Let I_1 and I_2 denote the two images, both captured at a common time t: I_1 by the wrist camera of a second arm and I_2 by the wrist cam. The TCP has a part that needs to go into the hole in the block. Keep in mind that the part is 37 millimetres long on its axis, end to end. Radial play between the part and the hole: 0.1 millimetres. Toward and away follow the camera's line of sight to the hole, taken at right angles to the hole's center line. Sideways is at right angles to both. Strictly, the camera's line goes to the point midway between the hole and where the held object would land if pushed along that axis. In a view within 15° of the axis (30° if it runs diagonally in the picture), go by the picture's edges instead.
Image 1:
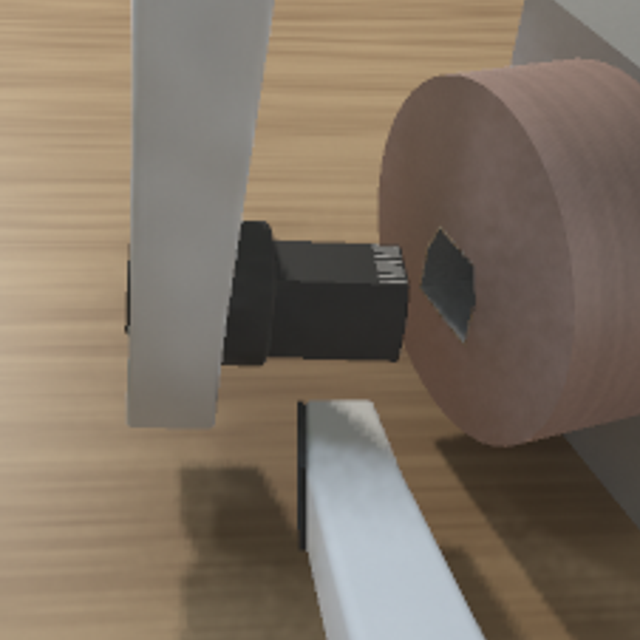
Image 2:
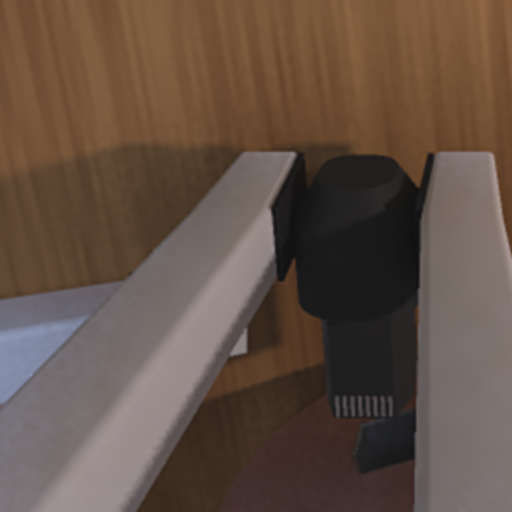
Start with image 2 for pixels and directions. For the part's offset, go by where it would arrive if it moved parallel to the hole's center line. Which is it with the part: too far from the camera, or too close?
Too far from the camera, 1 mm.
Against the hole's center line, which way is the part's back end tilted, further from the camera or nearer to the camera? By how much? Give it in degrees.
nearer, 7.8 deg
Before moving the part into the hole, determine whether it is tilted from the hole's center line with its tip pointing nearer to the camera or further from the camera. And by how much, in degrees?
further, 7.8 deg
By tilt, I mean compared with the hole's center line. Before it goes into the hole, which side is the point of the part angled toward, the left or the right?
It's angled toward the left.
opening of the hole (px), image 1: [449, 281]
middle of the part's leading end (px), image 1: [399, 298]
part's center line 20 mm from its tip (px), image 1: [252, 293]
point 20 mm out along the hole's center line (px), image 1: [317, 306]
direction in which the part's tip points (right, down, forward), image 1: [0.99, 0.04, 0.11]
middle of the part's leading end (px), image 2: [371, 393]
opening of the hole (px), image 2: [395, 438]
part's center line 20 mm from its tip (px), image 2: [364, 276]
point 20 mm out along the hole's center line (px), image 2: [345, 329]
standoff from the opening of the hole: 8 mm
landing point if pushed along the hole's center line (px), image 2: [390, 436]
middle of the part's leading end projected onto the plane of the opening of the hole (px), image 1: [450, 289]
